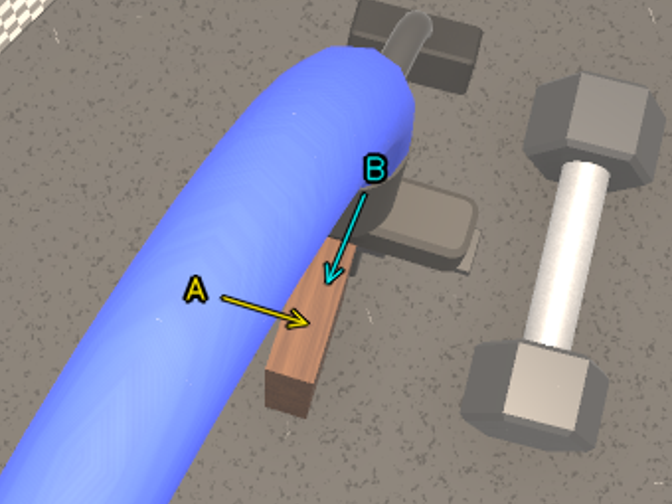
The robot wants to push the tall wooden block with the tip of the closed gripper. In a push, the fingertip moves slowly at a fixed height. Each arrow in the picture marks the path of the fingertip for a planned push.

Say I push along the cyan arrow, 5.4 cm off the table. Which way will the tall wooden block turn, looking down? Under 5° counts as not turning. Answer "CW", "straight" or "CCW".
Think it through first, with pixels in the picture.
The push goes from (364, 194) to (328, 281).
In the picture, it goes mostly down.
The center of mass is at (307, 331).
The push's line passes through the center of mass.
Pushing down, through the center of mass, slides it with almost no turn.
Answer: straight
